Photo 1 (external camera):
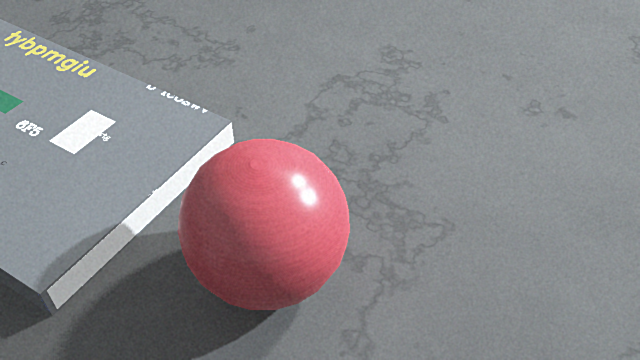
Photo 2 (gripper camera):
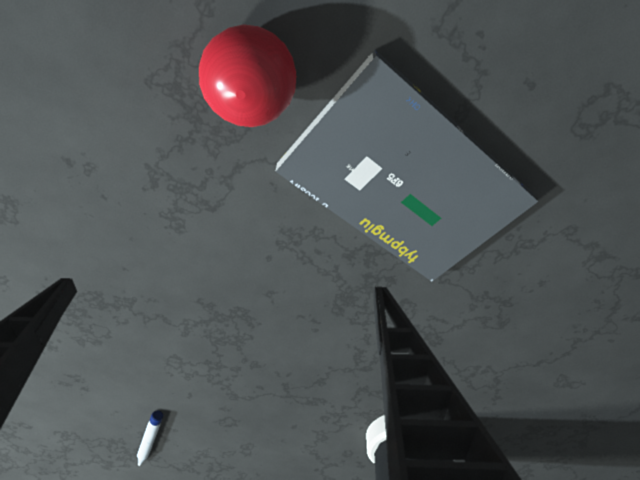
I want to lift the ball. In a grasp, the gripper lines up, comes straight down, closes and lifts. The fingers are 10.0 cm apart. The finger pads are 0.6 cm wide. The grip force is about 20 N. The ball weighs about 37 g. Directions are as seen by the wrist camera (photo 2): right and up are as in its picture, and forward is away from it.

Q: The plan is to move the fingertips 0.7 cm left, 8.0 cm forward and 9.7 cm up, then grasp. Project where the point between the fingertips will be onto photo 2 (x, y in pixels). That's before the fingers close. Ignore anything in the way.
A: [242, 79]

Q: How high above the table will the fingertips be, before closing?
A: 3.0 cm

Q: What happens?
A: It's held firmly, and lifts cleanly.

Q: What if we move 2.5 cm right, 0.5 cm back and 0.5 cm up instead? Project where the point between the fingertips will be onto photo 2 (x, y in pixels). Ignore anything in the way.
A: [296, 274]

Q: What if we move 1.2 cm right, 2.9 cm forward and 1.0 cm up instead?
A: [270, 256]

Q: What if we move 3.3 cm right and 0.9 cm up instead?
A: [322, 262]

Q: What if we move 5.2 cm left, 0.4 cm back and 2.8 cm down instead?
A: [61, 377]
